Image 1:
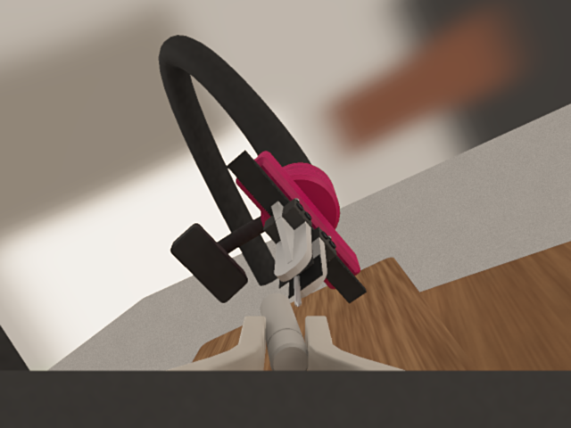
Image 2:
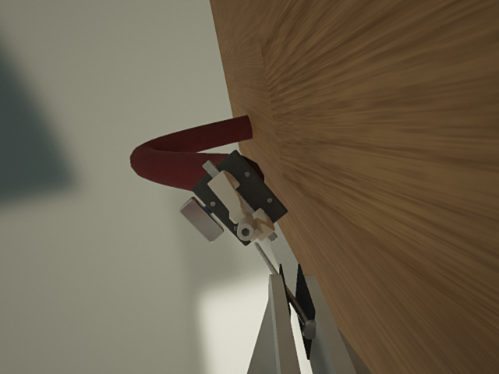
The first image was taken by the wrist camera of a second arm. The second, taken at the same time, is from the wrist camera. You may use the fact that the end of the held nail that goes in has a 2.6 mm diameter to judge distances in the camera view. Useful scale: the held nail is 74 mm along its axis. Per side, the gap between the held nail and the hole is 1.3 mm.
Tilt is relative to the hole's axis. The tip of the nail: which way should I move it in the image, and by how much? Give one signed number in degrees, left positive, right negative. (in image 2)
-12°
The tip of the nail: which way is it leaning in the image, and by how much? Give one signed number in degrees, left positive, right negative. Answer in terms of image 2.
12°
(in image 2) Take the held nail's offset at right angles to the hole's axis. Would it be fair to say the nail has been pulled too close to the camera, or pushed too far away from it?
pushed
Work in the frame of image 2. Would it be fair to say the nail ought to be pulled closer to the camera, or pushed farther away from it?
pulled
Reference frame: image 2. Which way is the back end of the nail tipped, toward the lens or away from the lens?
Away from the lens
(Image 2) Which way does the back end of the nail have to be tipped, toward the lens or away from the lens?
Toward the lens
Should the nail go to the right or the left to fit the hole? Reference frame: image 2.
It should go to the left.
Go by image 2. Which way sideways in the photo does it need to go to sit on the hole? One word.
left
